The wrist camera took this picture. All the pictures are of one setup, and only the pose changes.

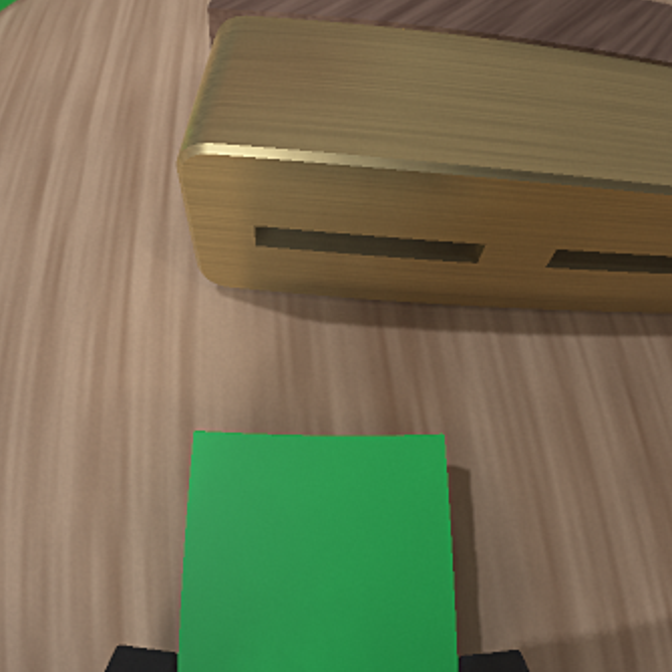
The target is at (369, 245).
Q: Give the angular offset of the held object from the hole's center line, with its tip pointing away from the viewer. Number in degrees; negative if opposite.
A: 0
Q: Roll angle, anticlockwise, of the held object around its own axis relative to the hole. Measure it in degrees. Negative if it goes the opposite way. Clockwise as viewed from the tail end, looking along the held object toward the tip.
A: 3
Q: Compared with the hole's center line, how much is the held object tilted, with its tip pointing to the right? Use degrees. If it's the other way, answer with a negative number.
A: -3
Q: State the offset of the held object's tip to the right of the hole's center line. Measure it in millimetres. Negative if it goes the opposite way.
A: -6.5
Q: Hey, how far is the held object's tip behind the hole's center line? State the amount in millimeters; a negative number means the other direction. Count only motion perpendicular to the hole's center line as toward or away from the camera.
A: 8.8
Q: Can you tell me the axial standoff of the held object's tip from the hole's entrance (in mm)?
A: 31.3

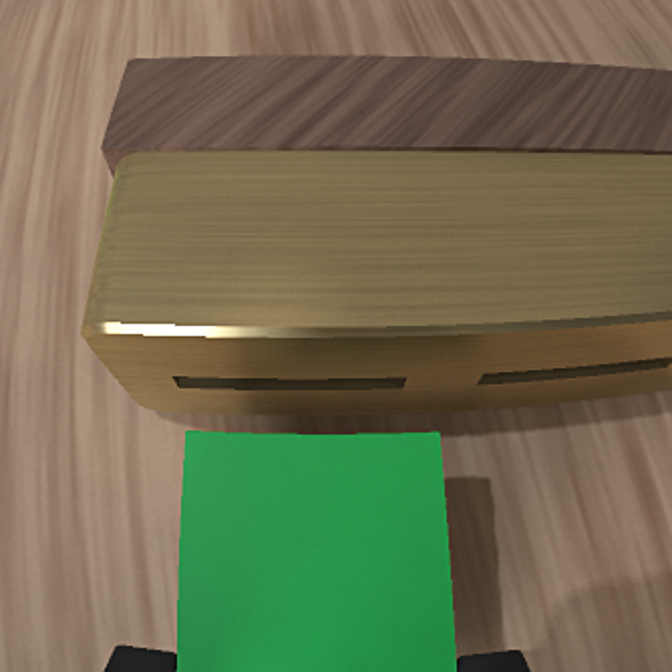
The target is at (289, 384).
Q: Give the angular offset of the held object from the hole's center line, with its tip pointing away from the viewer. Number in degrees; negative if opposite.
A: -1
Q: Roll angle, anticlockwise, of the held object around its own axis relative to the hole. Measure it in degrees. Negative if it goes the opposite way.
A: -2
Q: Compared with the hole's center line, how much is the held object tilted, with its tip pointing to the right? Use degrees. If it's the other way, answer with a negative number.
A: 0
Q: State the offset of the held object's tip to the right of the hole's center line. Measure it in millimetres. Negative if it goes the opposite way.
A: 3.8
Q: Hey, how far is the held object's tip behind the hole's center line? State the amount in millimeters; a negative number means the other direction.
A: -4.5
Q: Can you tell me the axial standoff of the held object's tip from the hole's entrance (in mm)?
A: 10.4

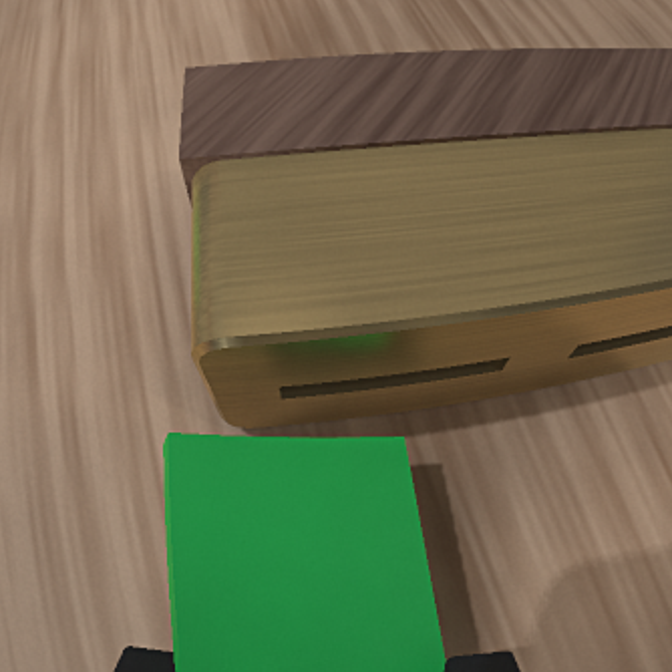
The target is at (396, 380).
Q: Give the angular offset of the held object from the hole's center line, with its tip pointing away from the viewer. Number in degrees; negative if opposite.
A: 2
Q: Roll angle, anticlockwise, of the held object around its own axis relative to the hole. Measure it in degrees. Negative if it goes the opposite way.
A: -20
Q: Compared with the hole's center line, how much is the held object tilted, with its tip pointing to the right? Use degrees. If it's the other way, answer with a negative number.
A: 0
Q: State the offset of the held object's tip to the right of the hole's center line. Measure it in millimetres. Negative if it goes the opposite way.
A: -18.7
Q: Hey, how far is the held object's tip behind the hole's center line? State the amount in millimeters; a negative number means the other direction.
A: -2.1
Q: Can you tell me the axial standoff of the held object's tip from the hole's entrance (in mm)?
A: 8.7

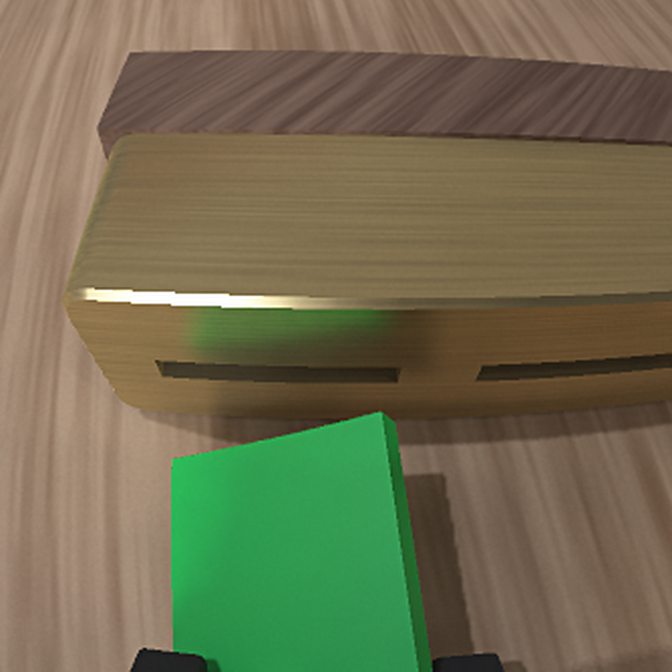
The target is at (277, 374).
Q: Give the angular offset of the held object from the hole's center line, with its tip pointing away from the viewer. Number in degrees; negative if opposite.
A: 0
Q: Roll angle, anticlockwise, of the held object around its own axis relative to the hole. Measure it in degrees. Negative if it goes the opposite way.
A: 27
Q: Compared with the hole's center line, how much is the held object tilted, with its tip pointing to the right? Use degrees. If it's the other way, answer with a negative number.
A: -5
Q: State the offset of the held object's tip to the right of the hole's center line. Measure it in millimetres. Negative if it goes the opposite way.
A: 0.5
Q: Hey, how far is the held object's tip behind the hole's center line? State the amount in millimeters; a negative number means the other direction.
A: 6.5
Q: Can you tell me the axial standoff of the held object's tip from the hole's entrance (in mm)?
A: 9.4

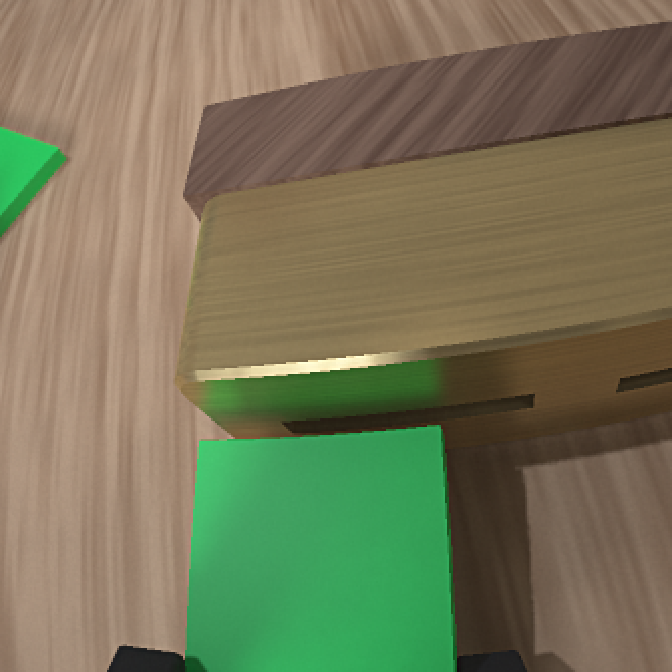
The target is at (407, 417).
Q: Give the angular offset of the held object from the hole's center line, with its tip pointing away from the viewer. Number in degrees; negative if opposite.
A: -3
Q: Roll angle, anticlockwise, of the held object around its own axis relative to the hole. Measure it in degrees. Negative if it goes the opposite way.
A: -1
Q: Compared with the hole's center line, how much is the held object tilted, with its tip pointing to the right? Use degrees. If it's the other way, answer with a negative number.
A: 0
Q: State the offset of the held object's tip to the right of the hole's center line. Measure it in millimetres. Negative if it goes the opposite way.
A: -13.7
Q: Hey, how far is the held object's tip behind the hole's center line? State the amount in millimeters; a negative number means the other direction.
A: 3.5
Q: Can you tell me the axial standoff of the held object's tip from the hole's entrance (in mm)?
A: 2.3

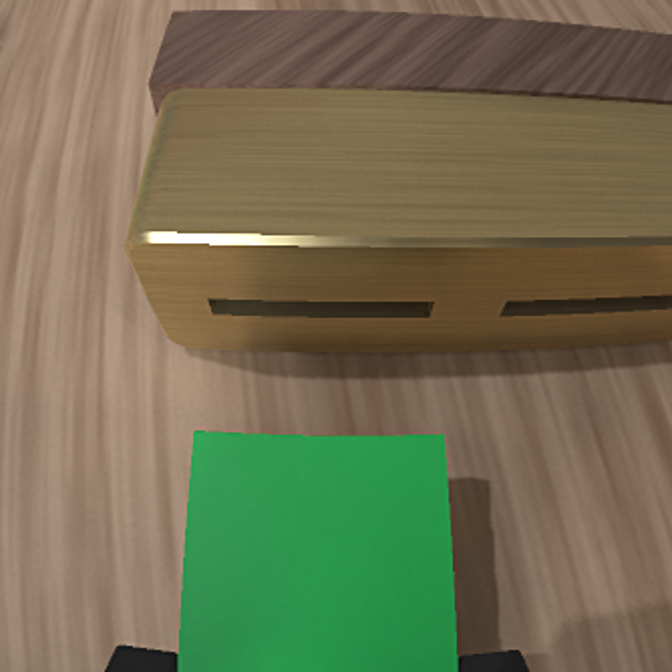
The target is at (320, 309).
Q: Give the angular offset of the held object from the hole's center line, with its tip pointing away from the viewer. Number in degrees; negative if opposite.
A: 0
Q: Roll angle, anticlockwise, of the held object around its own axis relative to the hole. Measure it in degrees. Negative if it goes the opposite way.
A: 0
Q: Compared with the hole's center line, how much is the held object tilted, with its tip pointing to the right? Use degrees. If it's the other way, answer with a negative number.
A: 0
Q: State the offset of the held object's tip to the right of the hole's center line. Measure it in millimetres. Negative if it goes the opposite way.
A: 0.0
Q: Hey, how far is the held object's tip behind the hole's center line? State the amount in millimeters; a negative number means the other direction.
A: 0.0
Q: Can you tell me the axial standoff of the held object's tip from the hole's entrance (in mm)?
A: 23.3

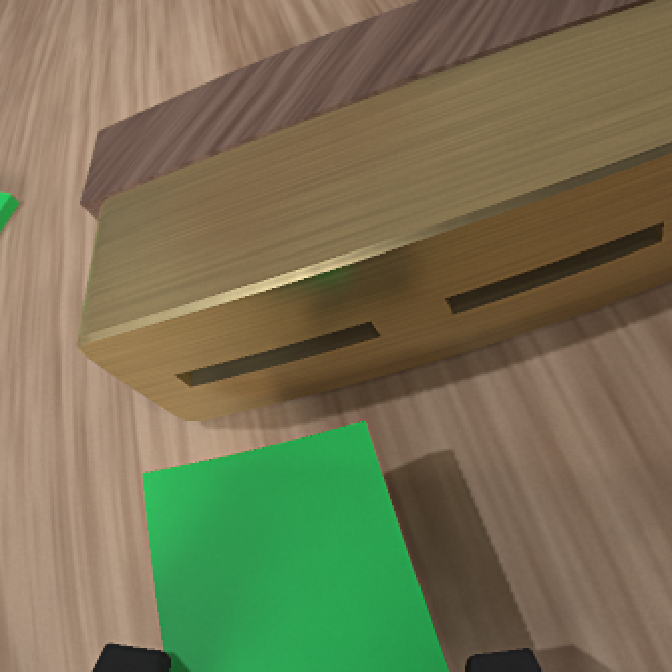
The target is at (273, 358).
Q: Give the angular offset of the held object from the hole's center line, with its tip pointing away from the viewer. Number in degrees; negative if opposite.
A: 6
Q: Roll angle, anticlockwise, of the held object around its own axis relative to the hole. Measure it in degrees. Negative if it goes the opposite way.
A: -14
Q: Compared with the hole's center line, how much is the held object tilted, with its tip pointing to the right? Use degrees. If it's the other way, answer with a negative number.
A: -7
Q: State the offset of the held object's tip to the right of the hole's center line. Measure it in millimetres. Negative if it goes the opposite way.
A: -4.2
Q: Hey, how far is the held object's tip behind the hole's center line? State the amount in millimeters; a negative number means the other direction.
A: 1.6
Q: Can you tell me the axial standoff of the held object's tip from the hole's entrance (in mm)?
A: 17.8

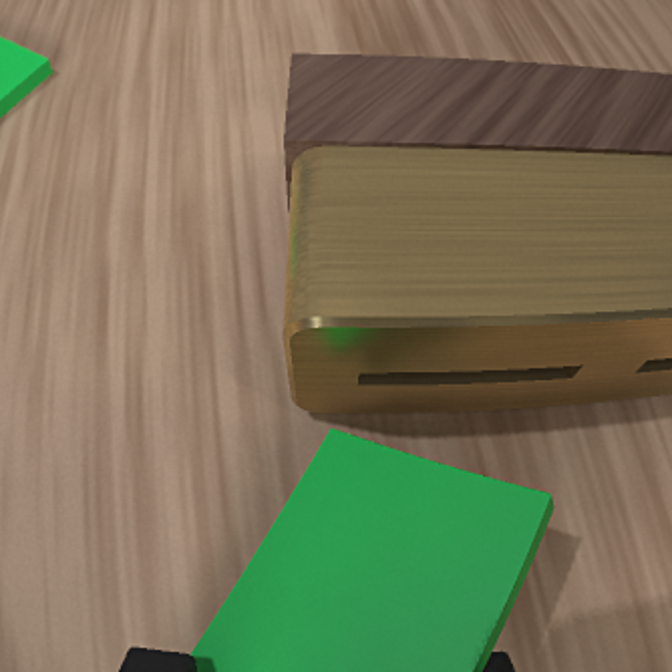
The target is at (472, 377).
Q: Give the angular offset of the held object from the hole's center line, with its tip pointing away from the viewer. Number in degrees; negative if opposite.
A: 7
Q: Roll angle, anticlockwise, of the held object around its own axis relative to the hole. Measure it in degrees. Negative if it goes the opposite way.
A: 25
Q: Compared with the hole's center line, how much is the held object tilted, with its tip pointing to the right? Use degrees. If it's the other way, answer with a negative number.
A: 27
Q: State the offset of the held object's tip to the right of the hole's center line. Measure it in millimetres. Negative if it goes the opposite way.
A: -6.9
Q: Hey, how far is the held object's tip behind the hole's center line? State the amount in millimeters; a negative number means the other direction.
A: -2.9
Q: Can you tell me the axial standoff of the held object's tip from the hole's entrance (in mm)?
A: 15.8
